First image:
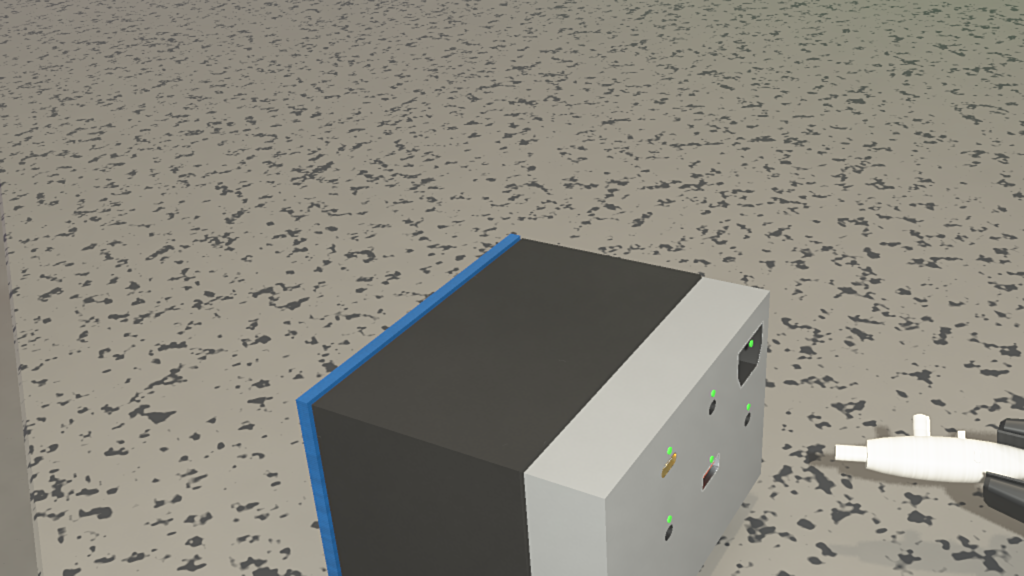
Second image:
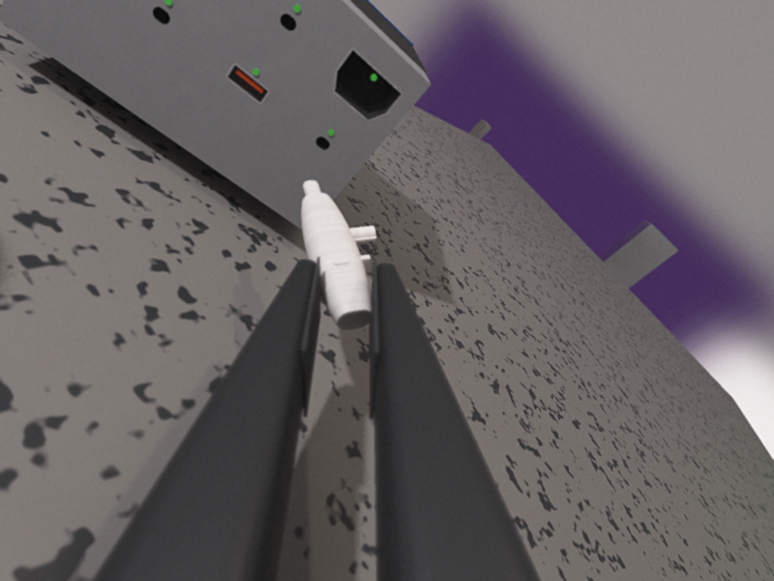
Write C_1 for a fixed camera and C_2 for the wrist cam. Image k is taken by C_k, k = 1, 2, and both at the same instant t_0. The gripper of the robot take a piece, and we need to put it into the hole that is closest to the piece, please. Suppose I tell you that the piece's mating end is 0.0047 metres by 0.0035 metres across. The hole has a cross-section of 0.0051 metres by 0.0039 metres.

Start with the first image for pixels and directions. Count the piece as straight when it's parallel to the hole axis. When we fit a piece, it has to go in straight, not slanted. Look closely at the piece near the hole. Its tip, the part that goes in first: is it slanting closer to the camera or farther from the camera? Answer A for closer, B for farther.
A
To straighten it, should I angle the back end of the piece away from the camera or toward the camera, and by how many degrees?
Toward the camera, 17 degrees
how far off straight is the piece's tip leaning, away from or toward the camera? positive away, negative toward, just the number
-17°
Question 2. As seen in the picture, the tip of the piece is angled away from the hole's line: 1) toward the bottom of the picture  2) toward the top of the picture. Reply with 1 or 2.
1
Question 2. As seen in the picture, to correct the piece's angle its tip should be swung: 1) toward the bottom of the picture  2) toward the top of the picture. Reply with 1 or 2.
2
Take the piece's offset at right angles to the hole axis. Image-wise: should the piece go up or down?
Up
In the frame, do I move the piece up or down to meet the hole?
up
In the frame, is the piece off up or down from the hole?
down
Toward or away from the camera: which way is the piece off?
Away from the camera
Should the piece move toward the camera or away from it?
toward
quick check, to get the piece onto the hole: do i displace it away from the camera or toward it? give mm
toward the camera, 4 mm
